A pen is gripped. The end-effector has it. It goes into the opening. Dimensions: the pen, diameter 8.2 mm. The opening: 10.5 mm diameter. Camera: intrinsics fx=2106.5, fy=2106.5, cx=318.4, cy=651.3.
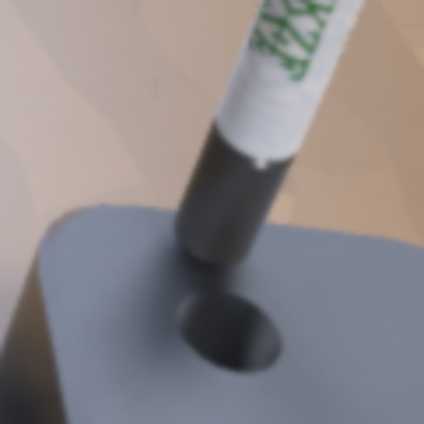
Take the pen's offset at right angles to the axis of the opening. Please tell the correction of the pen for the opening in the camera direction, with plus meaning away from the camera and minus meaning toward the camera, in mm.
-9 mm

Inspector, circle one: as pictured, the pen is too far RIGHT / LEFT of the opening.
Left

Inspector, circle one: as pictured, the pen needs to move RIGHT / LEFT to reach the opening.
Right

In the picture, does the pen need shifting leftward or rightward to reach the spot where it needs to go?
It needs shifting rightward.
